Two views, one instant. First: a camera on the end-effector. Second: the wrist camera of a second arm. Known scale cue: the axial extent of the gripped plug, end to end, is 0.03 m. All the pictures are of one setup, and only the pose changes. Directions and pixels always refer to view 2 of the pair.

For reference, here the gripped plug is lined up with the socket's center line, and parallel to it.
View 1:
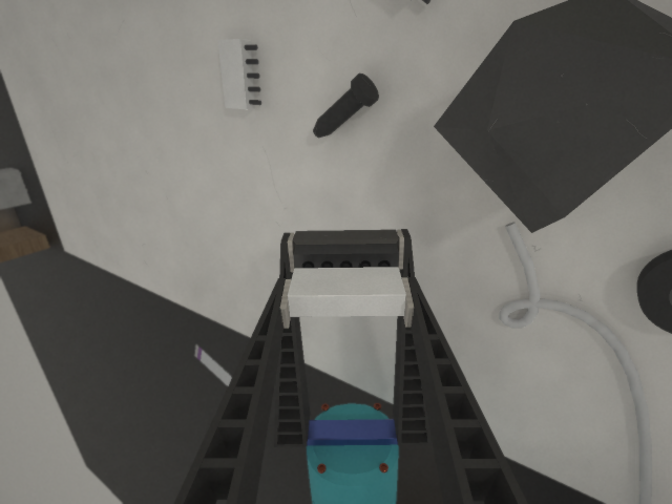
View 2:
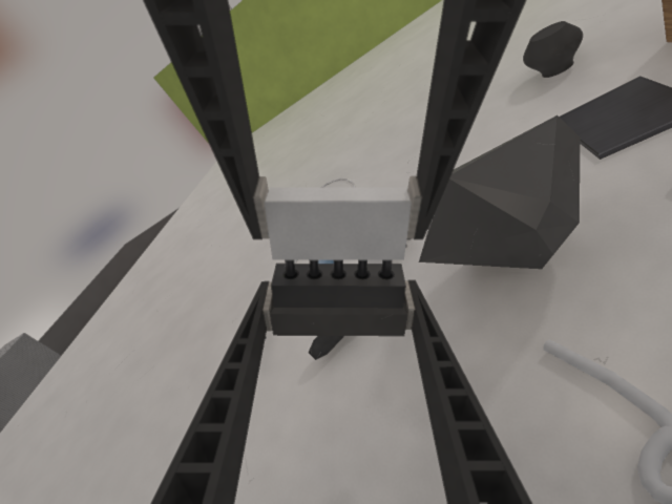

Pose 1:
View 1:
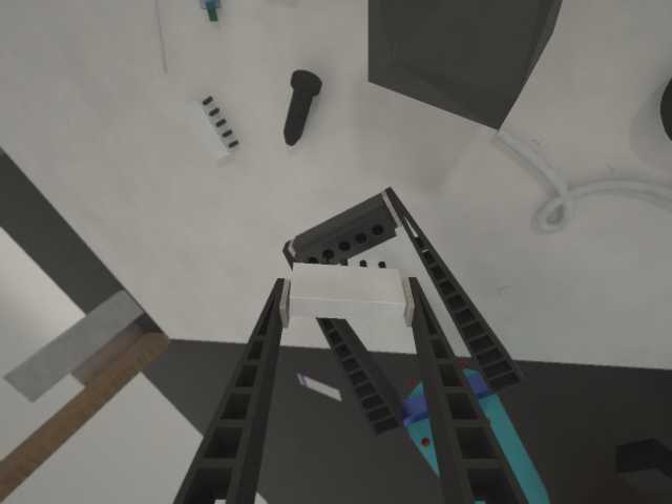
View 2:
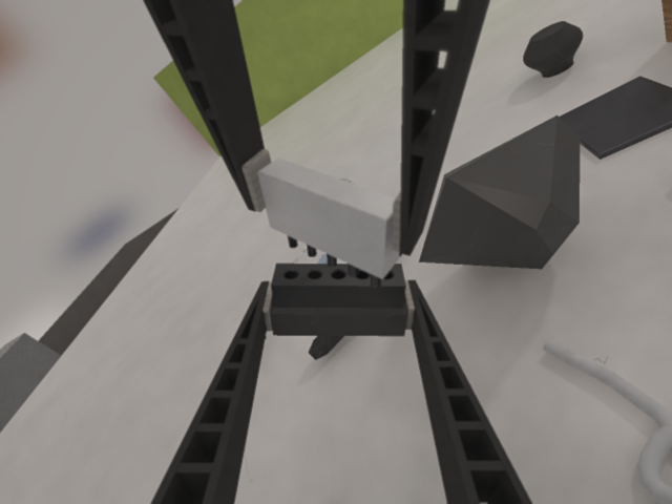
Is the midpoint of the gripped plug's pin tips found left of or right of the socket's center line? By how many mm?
2 mm left
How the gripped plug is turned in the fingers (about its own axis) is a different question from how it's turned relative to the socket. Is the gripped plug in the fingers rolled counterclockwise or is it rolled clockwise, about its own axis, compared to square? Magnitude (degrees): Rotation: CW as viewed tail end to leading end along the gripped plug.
7° clockwise
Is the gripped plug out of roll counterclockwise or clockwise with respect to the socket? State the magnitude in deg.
34° clockwise
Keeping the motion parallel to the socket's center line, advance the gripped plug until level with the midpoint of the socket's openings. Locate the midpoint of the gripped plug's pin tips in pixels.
(332, 280)
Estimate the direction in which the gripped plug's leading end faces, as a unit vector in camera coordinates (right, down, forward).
[0.04, 0.71, 0.70]

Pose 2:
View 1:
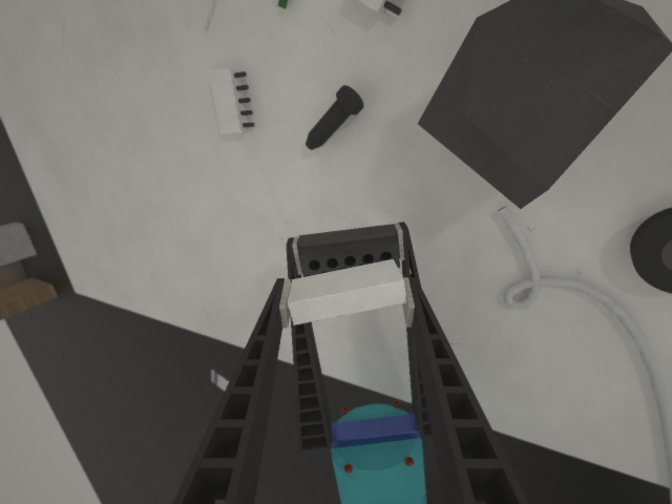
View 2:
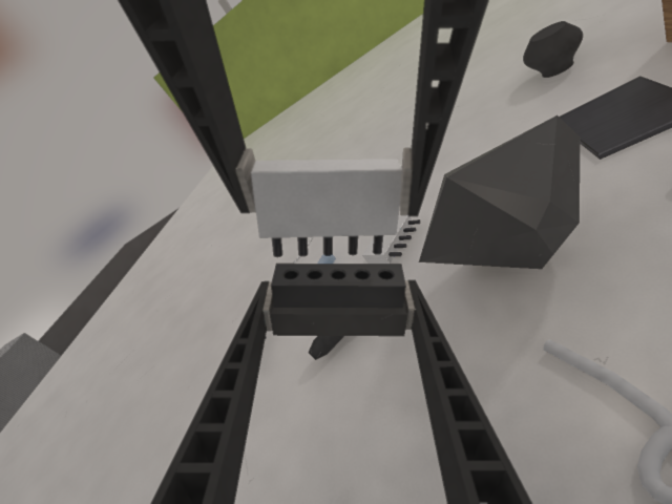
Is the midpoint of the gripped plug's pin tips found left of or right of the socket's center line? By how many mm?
3 mm left
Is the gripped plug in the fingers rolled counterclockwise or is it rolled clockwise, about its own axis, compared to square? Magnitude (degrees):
11° counterclockwise
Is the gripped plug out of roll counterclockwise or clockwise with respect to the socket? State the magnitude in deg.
5° counterclockwise
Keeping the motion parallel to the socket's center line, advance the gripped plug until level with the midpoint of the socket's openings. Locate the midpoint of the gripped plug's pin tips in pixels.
(328, 274)
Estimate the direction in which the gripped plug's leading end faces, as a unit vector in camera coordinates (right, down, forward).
[-0.01, 0.83, 0.56]

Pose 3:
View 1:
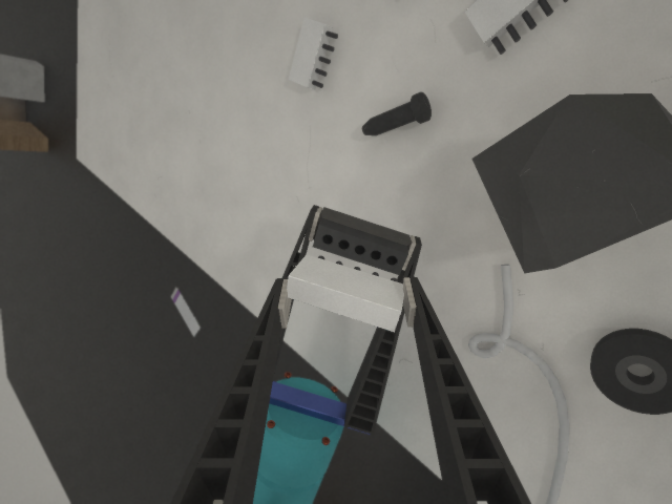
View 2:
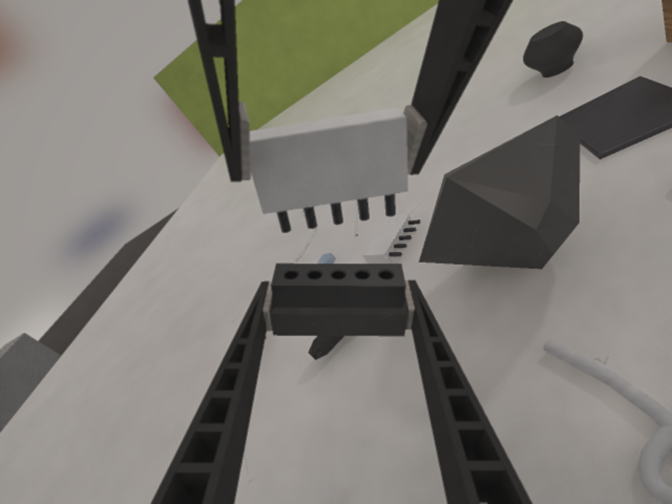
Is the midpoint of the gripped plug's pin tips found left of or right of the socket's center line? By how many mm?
0 mm
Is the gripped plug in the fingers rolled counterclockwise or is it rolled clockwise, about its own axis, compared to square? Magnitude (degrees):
14° clockwise
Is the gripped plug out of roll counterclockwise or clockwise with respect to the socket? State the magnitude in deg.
5° counterclockwise
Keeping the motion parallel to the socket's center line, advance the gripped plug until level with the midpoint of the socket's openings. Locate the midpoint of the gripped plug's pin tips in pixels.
(338, 274)
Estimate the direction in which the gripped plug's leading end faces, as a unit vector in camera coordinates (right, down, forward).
[0.14, 0.80, 0.59]
